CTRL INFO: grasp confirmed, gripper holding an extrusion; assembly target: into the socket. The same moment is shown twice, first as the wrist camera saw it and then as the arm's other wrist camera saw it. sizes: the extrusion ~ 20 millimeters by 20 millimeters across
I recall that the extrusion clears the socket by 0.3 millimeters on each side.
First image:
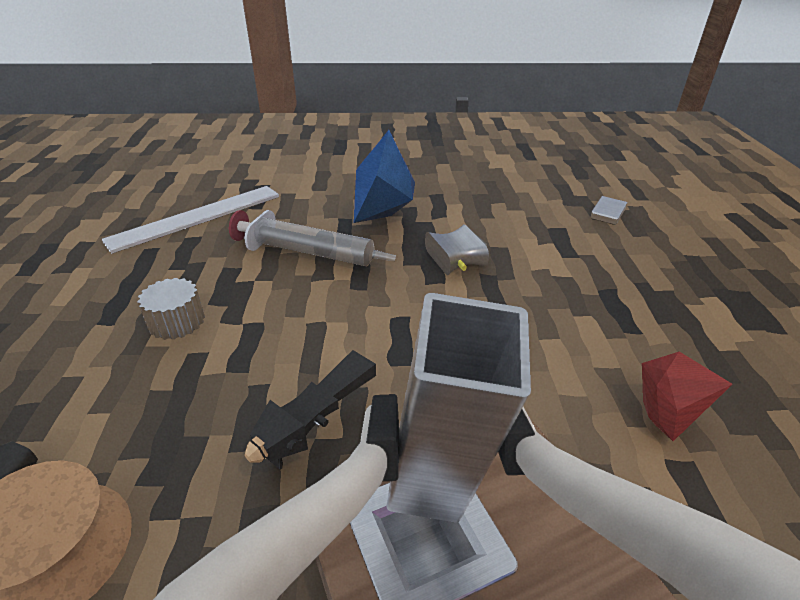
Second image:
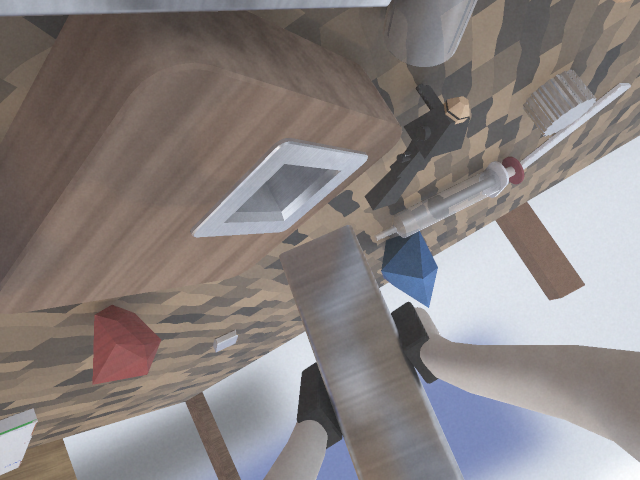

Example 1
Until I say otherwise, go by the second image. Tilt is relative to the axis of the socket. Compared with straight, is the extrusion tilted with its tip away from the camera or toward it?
It's tilted with its tip away from the camera.

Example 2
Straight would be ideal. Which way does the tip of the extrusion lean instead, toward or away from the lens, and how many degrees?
Away from the lens, 10°

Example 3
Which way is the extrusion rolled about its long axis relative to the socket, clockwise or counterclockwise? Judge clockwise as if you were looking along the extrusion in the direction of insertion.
clockwise

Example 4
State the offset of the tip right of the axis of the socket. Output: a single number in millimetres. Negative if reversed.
1

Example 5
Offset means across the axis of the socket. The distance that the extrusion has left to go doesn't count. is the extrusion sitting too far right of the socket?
yes

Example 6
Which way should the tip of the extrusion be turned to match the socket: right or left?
Left

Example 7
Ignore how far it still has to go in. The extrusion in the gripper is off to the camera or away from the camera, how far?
Away from the camera, 6 mm.

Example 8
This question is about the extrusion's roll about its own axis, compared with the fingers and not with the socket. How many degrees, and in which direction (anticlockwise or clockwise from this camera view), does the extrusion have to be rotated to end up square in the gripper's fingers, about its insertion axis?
9°, anticlockwise

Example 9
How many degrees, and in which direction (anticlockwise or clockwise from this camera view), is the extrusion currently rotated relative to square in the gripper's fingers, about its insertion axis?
9°, clockwise

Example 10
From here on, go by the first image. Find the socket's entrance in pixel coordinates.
(427, 532)

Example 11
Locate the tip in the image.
(427, 479)

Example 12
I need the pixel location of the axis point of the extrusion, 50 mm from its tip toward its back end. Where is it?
(459, 383)

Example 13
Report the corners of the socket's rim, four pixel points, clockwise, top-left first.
(380, 514), (442, 489), (477, 550), (409, 582)

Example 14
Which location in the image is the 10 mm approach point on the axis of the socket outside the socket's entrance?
(429, 514)

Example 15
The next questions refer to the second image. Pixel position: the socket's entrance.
(284, 196)

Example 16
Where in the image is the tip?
(322, 253)

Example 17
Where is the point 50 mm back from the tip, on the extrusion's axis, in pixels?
(397, 441)

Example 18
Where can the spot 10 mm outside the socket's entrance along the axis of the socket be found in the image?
(301, 227)

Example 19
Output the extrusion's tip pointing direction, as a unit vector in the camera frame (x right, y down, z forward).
[-0.34, -0.84, 0.42]

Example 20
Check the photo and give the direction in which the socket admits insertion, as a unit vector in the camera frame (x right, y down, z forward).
[-0.47, -0.85, 0.26]

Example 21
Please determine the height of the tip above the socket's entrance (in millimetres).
17 mm

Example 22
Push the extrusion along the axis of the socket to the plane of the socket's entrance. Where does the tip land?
(292, 200)

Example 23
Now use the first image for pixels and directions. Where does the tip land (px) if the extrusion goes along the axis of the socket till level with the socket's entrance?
(424, 513)

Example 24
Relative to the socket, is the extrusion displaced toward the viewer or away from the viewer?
Away from the viewer
